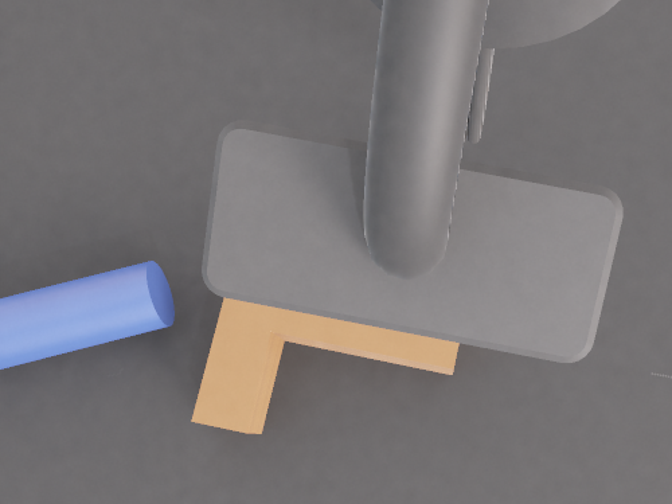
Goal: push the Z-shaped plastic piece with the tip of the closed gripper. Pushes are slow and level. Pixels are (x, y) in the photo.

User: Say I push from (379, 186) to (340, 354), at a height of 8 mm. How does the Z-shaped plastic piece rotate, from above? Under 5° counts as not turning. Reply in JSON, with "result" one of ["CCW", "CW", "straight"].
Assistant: {"result": "straight"}
